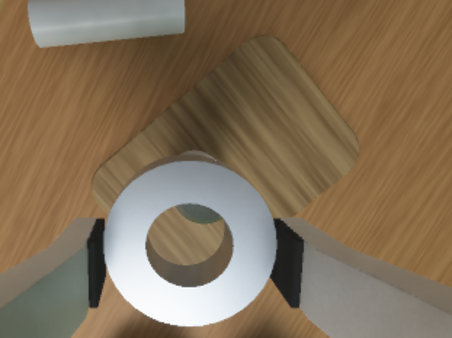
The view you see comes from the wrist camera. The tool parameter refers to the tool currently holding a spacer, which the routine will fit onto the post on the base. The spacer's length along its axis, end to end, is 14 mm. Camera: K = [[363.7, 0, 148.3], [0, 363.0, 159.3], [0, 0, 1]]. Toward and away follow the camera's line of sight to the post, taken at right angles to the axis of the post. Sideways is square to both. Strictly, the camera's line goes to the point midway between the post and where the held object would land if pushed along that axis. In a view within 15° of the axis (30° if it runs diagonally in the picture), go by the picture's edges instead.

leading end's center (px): (185, 228)
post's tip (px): (205, 193)
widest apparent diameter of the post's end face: 55 px
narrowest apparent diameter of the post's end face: 53 px
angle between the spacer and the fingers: 2 degrees
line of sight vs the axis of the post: 15 degrees
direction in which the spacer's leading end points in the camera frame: [0.04, -0.14, 0.99]
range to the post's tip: 12.6 cm
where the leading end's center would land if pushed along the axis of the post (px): (182, 217)
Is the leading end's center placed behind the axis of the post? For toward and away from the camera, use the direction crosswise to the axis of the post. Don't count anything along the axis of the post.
yes
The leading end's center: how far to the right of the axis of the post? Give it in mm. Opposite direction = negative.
-10.8
